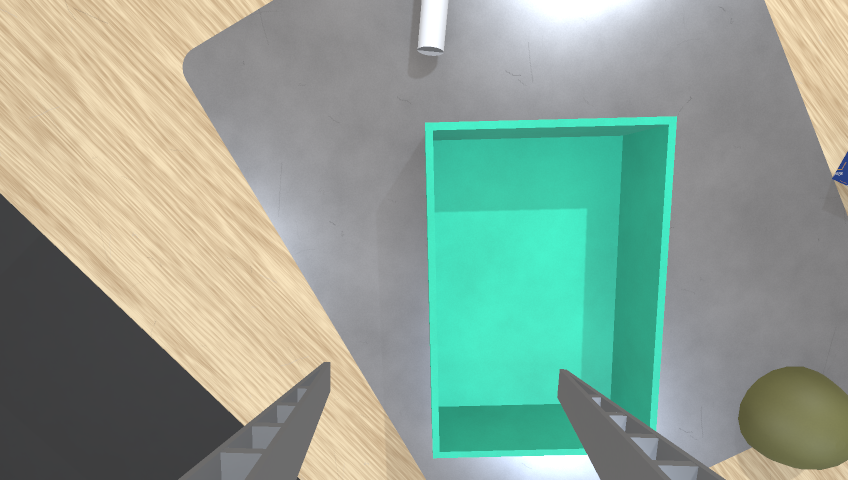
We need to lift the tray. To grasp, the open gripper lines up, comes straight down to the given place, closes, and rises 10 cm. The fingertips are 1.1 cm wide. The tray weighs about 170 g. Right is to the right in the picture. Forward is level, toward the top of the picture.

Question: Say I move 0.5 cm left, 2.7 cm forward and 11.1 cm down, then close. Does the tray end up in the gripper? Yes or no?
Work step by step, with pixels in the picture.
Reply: Open fingertips: (363, 251) and (493, 255)
Their height above the table: 1.5 cm
Way in: clear.
The fingers overlap it by 3.5 cm from their tips.
Width at the pads: 0.4 cm
Once gripped, the pads press on it head-on.
Weight: about 170 g
Center of mass: (530, 283), 6.7 cm horizontally from the middle of where it's gripped
The pads can hold that.
Answer: Yes

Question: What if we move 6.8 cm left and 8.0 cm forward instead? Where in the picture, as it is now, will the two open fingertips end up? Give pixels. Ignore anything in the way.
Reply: (120, 152) and (368, 161)

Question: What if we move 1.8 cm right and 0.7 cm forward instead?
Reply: (380, 357) and (610, 364)

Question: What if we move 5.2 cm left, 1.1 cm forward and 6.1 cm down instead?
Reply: (256, 299) and (417, 304)

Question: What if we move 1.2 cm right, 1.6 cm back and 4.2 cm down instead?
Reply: (377, 364) and (550, 369)

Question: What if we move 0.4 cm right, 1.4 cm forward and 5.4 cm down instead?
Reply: (362, 296) and (529, 301)

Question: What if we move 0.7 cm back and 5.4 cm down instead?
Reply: (356, 337) and (520, 342)

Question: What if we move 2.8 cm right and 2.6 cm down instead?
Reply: (408, 347) and (601, 353)
